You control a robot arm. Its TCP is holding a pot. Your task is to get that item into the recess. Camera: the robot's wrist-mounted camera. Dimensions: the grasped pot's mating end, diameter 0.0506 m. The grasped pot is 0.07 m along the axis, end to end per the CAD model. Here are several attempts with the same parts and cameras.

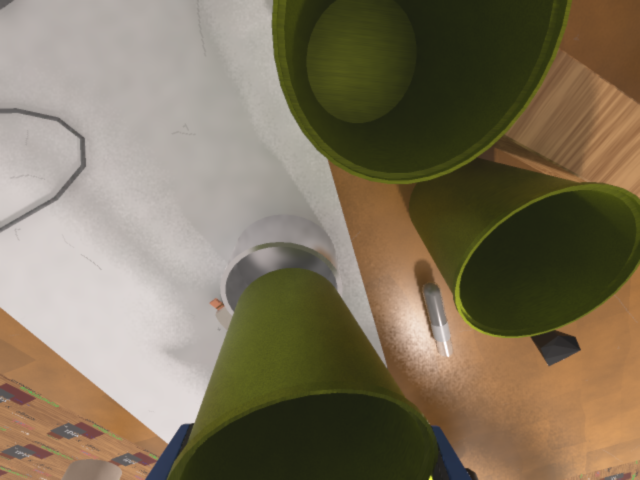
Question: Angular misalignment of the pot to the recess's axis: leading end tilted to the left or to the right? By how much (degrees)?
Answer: 5.8° left

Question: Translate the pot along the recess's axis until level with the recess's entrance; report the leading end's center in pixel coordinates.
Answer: [291, 293]

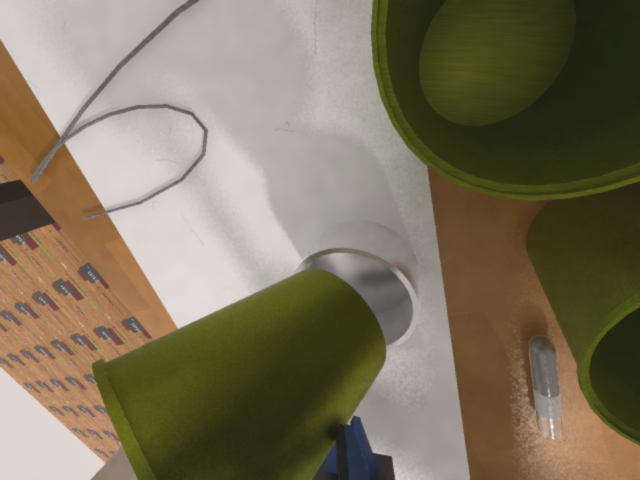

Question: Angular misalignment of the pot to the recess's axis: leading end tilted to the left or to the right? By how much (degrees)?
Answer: 23.4° right

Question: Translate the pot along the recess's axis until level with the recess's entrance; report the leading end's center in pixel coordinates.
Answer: [344, 293]

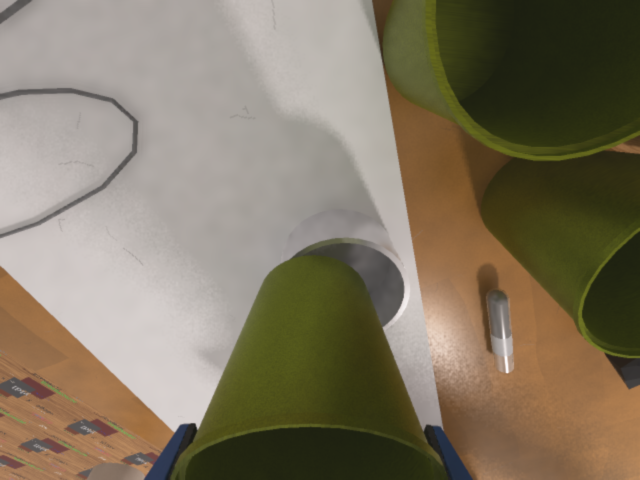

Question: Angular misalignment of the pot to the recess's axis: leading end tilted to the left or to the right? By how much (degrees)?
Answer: 0.1° left

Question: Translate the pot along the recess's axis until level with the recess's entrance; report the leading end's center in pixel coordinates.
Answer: [313, 298]

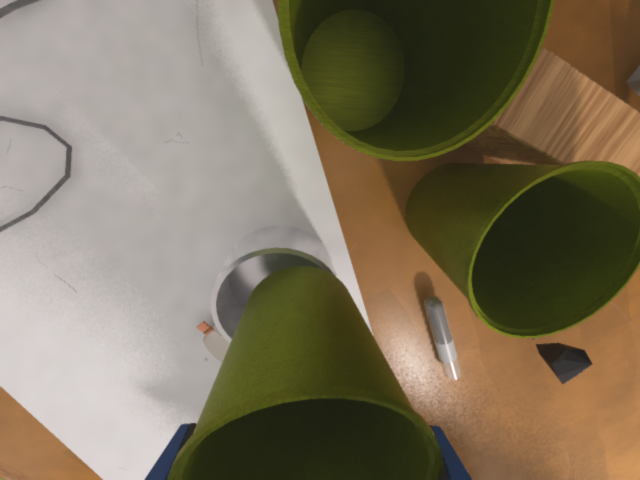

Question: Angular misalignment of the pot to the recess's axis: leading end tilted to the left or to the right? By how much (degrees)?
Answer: 0.3° right

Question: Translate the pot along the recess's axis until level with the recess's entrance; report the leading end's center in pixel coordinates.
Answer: [300, 308]

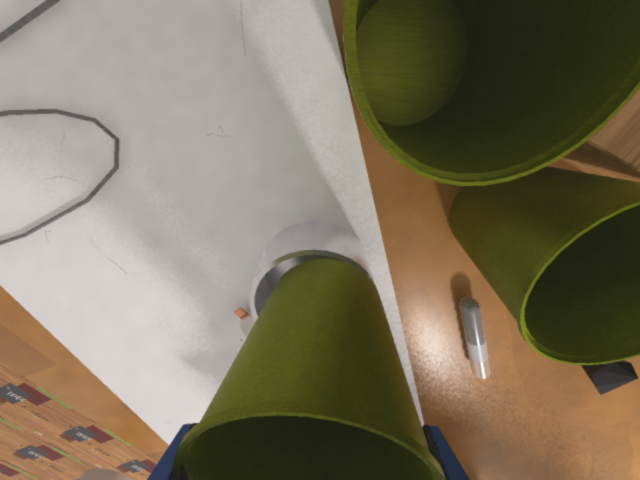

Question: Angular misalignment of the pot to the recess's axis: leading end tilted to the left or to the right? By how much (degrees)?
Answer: 5.3° right

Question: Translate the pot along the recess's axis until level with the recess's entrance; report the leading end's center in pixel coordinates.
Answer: [325, 299]

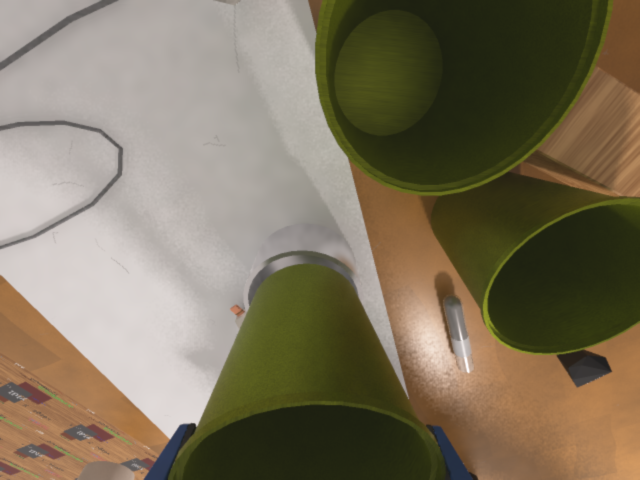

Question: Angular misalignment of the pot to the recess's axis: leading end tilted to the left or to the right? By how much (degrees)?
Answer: 2.9° left

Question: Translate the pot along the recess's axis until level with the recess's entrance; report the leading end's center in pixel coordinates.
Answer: [307, 292]

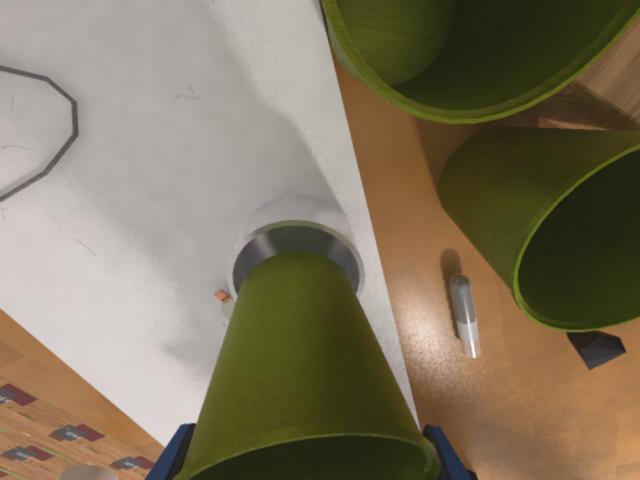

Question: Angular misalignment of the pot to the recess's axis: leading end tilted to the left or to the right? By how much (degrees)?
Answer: 4.8° left

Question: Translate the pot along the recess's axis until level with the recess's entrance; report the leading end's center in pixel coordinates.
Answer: [297, 291]

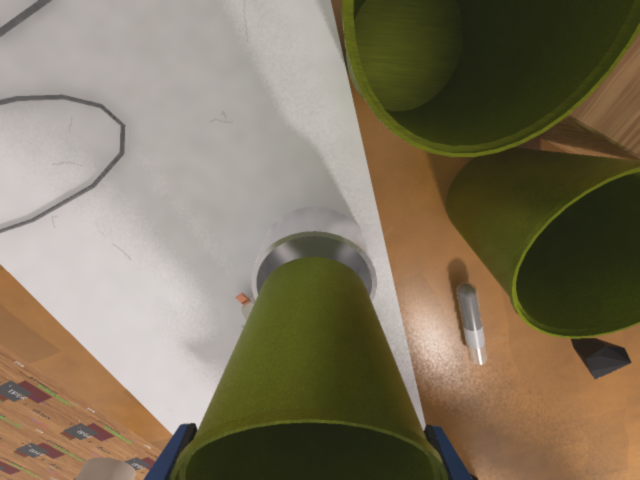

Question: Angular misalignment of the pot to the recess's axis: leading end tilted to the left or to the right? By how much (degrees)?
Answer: 0.0°

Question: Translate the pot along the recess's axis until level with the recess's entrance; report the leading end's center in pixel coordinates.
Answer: [314, 287]
